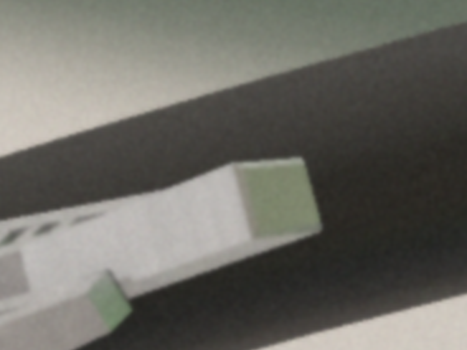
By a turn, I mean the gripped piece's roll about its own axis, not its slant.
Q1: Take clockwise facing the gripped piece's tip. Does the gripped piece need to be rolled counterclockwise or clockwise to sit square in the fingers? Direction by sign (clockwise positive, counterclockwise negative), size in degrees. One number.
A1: -26

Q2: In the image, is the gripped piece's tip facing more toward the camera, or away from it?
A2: toward

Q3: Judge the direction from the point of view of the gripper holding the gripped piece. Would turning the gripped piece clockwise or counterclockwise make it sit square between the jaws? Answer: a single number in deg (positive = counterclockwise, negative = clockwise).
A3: -26
